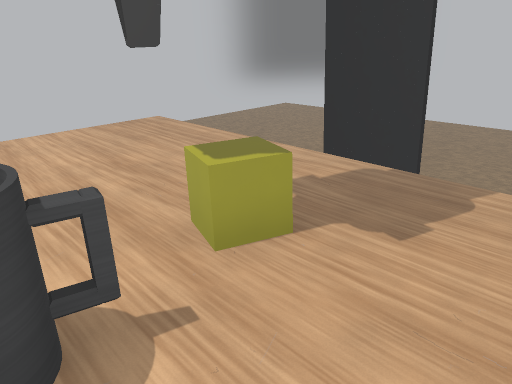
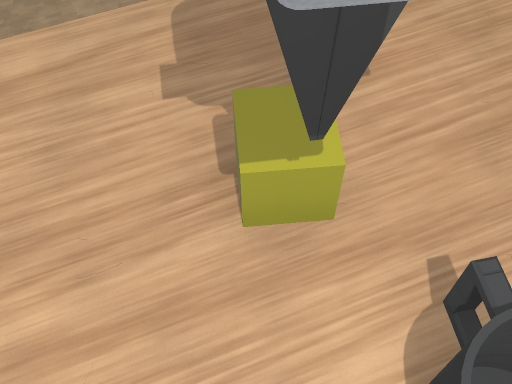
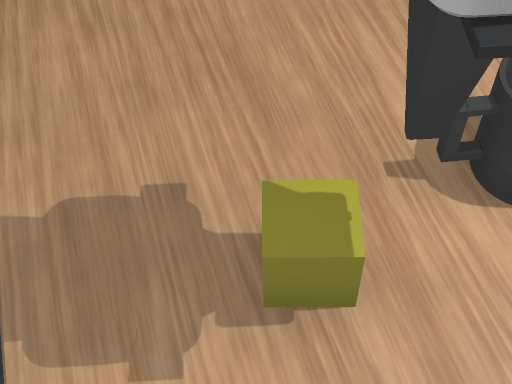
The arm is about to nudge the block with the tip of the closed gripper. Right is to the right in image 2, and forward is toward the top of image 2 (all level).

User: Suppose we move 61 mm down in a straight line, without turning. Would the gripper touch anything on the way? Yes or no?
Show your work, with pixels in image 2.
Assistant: Path of the gripper's tip: (311, 124) to (301, 204)
Height above the table: 122 mm to 61 mm
Nothing is in the way.
Answer: No
